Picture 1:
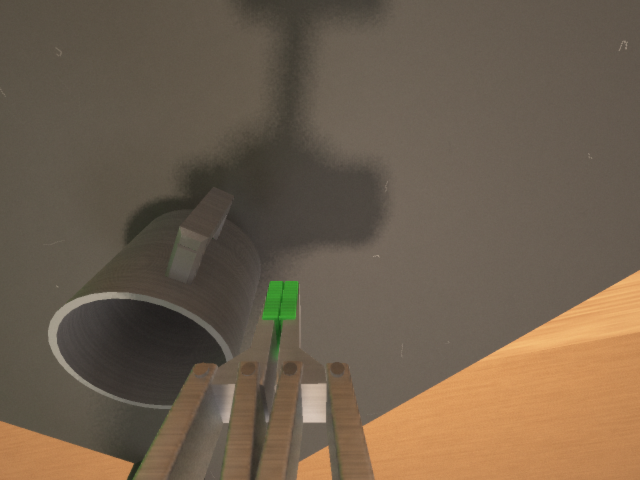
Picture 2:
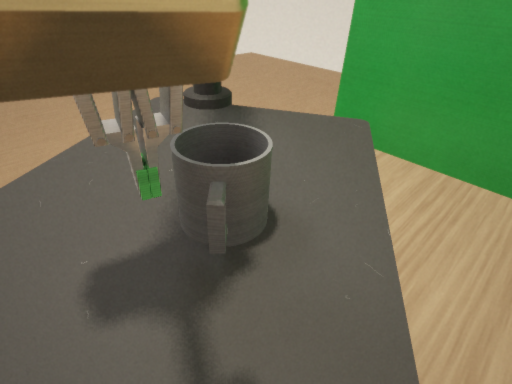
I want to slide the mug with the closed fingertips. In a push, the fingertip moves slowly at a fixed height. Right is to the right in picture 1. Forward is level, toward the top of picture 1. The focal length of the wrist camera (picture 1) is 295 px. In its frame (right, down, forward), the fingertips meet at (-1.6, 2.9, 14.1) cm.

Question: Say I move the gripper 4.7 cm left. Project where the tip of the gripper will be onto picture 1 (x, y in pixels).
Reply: (187, 301)

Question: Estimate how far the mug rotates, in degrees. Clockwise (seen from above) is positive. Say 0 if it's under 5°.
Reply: -8

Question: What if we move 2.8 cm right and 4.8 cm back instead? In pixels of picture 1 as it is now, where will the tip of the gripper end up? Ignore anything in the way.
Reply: (340, 365)

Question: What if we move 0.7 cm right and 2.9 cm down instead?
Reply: (303, 265)

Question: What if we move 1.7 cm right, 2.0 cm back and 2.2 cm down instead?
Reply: (321, 300)

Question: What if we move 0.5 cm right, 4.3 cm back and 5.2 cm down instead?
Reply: (302, 295)

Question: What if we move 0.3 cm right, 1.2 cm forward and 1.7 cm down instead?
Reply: (293, 260)

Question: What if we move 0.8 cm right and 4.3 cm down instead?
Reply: (305, 251)

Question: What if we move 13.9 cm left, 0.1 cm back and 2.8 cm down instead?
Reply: (41, 268)

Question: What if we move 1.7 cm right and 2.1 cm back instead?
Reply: (321, 332)
